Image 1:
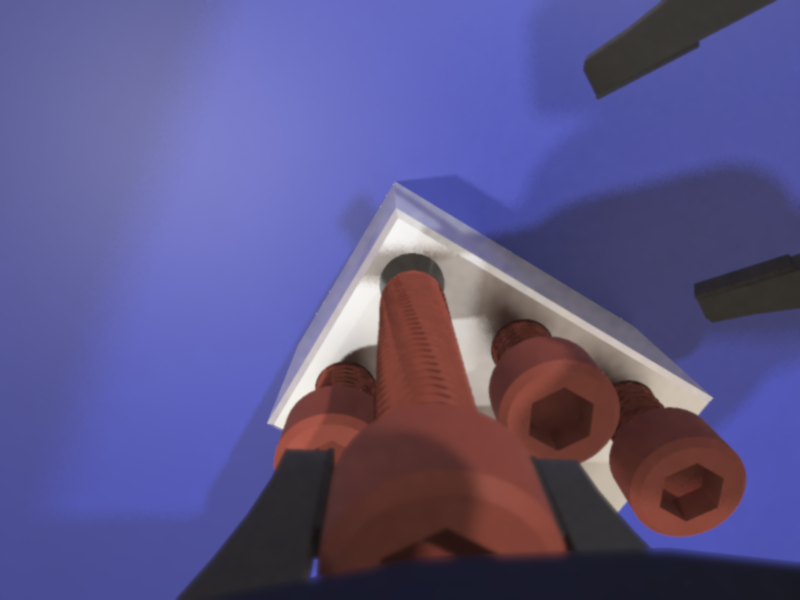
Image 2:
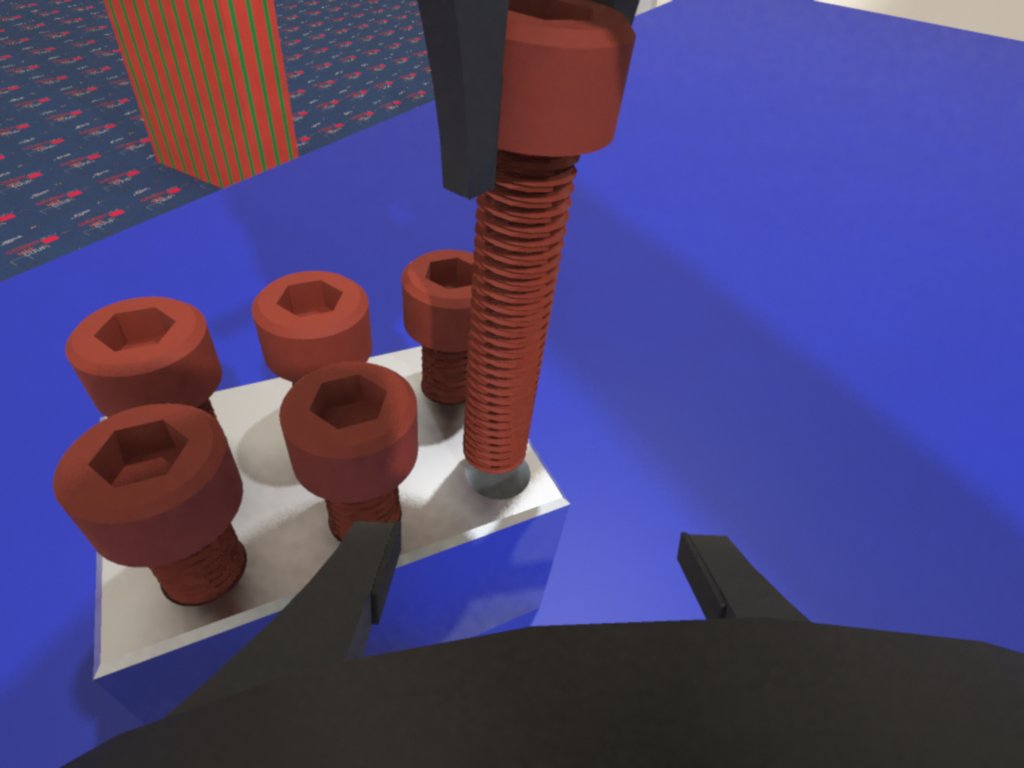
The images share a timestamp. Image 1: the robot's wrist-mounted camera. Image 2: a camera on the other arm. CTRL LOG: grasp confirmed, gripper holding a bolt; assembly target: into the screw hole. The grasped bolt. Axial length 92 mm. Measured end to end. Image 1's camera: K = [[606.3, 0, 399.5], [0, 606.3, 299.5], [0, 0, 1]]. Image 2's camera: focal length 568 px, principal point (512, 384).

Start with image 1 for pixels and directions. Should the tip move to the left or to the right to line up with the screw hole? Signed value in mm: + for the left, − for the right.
0

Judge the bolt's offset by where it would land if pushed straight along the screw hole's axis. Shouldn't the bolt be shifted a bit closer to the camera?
Yes

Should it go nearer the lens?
Yes
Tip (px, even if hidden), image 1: (412, 301)
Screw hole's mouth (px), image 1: (411, 284)
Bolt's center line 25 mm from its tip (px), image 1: (416, 338)
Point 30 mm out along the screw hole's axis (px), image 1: (416, 325)
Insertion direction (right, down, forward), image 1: [-0.01, -0.30, 0.95]
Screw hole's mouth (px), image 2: (498, 472)
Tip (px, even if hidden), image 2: (494, 449)
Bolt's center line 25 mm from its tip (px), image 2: (502, 375)
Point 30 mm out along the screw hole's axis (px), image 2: (509, 387)
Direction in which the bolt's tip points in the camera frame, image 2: [-0.10, 0.72, 0.69]
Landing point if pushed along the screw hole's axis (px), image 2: (491, 468)
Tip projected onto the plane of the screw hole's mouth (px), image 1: (411, 292)
